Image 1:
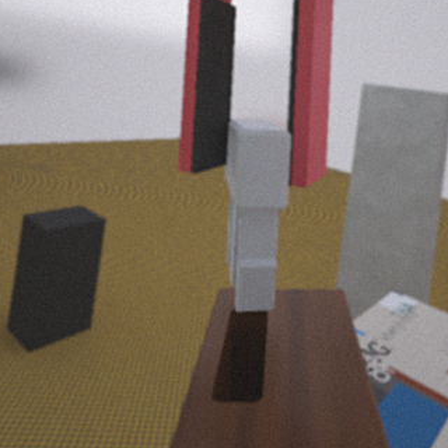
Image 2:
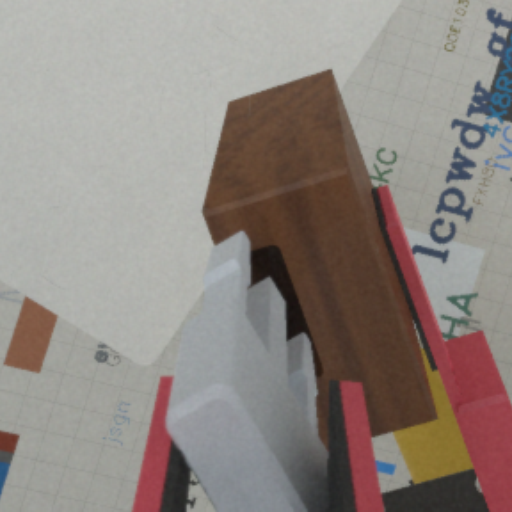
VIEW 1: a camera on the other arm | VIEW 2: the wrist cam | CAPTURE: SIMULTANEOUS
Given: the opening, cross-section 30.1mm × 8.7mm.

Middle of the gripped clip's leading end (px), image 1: (247, 281)
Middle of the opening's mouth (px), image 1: (244, 347)
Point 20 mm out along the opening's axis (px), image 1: (244, 245)
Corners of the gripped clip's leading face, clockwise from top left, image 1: (226, 259), (255, 259), (273, 309), (236, 311)
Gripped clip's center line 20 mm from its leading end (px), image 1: (252, 191)
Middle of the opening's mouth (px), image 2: (282, 315)
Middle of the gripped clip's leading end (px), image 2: (260, 296)
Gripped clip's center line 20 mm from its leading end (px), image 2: (258, 396)
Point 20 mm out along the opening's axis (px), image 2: (280, 413)
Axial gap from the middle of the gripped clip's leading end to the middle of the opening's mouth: 0.0078 m
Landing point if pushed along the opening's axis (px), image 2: (263, 266)
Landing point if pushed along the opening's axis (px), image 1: (247, 316)
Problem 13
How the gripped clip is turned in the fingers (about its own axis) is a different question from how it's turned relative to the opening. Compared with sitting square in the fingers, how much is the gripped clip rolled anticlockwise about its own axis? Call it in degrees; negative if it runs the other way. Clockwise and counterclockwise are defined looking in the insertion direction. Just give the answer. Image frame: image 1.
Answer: 32
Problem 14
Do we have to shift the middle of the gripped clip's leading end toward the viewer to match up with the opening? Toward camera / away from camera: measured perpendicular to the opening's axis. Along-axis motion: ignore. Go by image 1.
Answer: Yes
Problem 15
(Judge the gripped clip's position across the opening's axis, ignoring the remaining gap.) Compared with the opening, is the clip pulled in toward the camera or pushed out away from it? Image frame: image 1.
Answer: Pushed out
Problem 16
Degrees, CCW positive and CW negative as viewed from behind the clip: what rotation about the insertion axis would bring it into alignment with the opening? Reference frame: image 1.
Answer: -11°
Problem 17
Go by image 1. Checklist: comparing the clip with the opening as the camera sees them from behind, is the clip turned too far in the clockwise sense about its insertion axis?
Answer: No
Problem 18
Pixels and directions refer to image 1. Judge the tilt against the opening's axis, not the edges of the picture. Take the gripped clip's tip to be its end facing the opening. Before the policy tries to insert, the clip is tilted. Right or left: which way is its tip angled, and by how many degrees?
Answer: Left, 3 degrees
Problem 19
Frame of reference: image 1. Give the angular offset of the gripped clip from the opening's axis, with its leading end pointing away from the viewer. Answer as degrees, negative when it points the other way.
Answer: -1
